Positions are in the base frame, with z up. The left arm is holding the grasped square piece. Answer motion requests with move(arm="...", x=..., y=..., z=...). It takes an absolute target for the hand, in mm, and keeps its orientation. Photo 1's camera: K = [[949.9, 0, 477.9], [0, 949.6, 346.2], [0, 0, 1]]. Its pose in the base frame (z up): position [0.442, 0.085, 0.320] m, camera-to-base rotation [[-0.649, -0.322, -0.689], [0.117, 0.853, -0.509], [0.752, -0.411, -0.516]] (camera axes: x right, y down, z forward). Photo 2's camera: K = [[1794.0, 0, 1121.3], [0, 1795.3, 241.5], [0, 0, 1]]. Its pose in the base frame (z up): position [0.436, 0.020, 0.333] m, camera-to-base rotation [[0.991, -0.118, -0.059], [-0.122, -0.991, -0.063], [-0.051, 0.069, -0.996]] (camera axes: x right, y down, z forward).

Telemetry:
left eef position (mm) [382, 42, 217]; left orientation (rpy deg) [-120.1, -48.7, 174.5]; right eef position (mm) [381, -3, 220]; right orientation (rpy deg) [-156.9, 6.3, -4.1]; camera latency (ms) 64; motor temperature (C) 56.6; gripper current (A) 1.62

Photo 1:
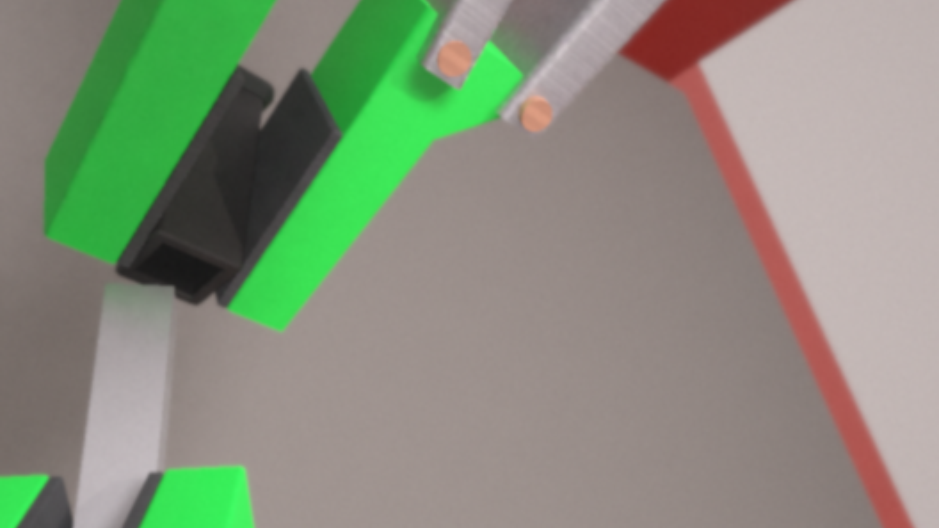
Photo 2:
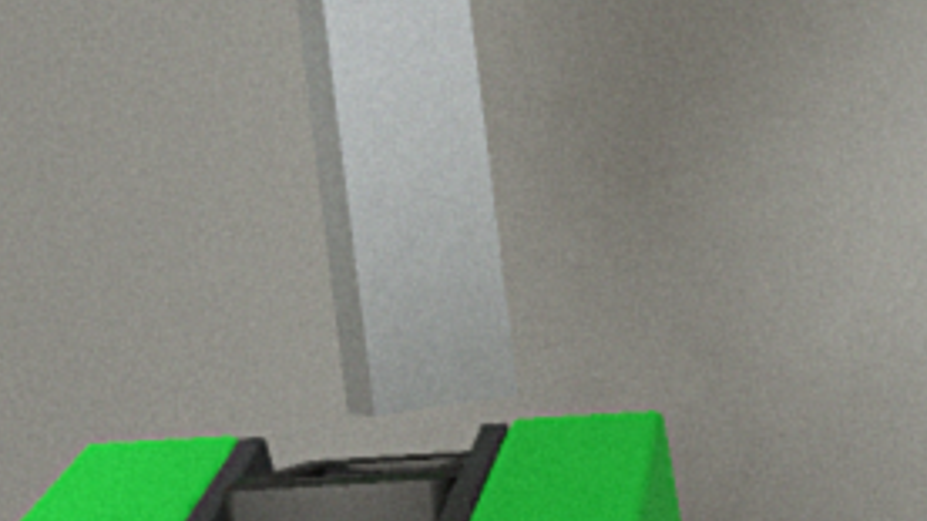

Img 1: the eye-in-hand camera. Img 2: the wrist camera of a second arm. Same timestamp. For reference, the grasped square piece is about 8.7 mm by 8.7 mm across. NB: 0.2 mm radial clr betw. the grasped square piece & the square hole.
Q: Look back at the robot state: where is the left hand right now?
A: [382, 42, 217]
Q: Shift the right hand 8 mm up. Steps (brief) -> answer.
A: Now at [381, -3, 220]
Move by [0, 0, 8]
x: 381 + 0 = 381
y: -3 + 0 = -3
z: 220 + 8 = 228
=> move(arm="right", x=381, y=-3, z=228)
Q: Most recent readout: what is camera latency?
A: 64 ms
